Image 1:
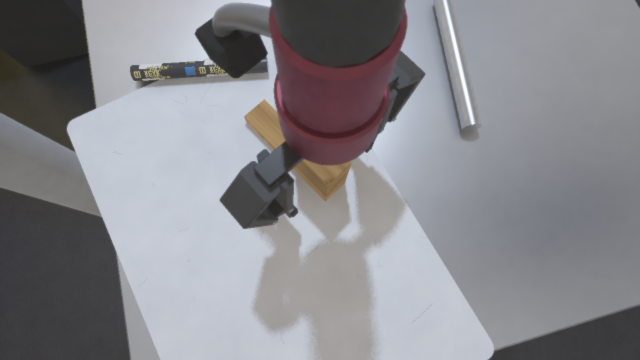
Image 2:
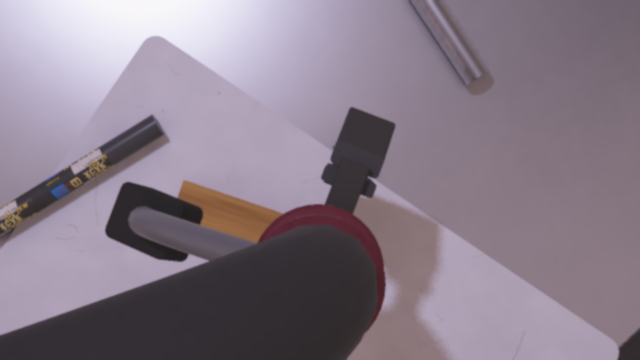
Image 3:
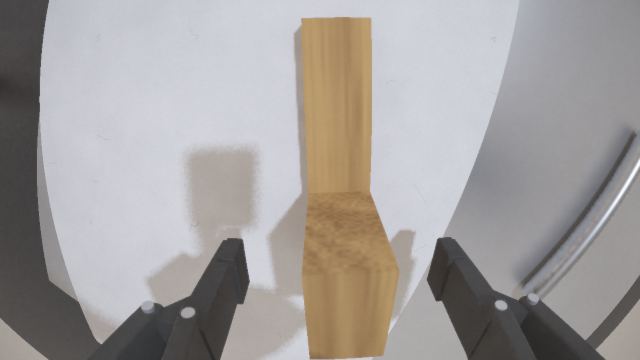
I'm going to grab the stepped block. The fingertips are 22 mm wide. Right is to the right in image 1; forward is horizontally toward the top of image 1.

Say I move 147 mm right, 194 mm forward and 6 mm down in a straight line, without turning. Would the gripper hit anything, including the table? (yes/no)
yes
